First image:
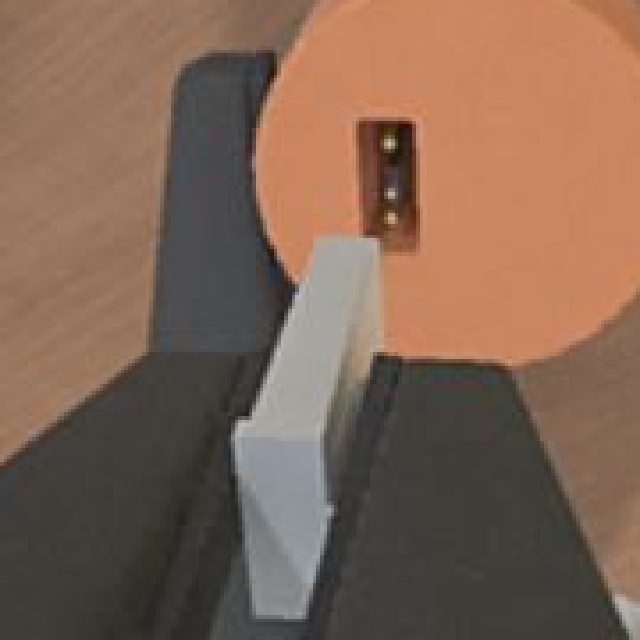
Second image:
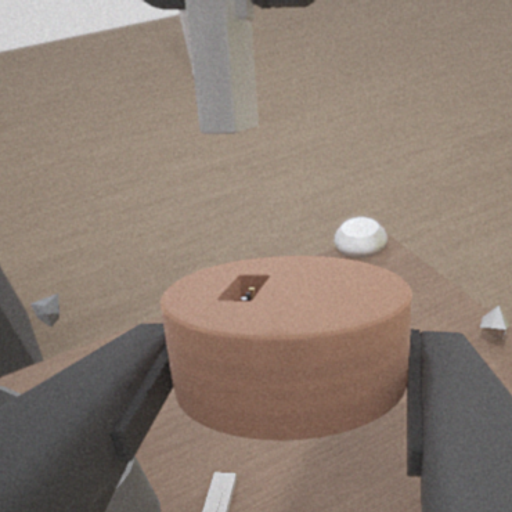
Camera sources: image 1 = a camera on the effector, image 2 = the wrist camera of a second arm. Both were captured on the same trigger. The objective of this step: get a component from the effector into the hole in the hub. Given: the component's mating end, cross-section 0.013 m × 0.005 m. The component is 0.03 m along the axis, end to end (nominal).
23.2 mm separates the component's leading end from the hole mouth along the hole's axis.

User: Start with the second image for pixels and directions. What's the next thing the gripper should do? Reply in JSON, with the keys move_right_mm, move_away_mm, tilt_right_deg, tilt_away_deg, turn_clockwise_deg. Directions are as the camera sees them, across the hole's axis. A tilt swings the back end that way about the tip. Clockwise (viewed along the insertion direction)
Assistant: {"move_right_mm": 0.0, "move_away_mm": 0.0, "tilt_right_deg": 0, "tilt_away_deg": 0, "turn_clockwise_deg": 0}
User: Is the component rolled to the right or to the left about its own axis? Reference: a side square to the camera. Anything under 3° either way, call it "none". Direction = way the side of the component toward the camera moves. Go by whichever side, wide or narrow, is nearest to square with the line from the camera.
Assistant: left
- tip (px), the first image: [352, 308]
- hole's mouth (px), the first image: [388, 188]
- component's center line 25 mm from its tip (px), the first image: [298, 490]
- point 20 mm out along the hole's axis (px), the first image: [358, 290]
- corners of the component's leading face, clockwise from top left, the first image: [316, 234], [379, 235], [386, 378], [327, 376]
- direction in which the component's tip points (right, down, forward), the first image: [0.11, -0.57, 0.81]
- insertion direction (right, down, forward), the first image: [0.11, -0.57, 0.81]
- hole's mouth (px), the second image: [245, 287]
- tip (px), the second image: [231, 130]
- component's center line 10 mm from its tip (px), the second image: [224, 50]
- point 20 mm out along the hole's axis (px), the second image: [233, 154]
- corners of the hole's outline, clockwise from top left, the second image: [239, 274], [271, 275], [251, 301], [215, 300]
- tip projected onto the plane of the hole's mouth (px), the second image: [245, 287]
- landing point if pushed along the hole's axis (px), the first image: [388, 188]
